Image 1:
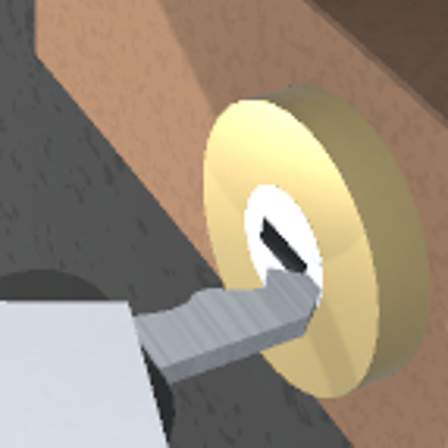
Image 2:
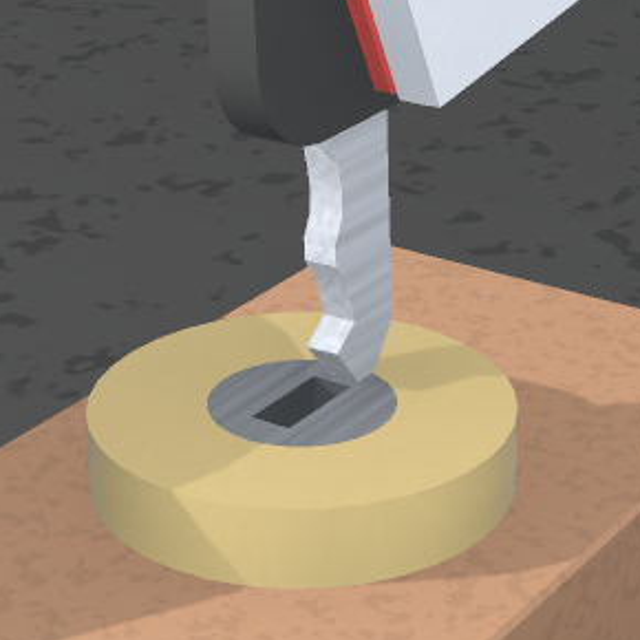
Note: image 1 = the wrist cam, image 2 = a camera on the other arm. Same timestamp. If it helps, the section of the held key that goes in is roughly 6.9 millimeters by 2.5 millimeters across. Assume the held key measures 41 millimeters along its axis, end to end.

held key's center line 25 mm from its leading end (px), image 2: [338, 21]
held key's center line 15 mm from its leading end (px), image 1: [171, 339]
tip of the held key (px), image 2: [350, 372]
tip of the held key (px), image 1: [311, 291]
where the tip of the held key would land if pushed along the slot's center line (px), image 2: [350, 374]
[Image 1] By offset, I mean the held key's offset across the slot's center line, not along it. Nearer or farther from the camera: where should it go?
farther
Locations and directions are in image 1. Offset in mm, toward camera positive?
2.9 mm
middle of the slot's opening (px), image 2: [302, 401]
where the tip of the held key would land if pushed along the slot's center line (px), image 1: [313, 291]
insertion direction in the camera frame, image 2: [0.01, 0.89, 0.46]
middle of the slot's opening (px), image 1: [283, 251]
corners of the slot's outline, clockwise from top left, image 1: [264, 214], [307, 264], [302, 288], [259, 238]
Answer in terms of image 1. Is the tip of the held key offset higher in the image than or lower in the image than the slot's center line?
lower
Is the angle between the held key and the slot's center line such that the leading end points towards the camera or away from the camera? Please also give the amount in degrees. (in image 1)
away, 2°
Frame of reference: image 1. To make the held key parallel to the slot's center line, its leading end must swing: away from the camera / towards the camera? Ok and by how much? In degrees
towards, 2°
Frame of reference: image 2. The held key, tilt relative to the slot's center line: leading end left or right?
right
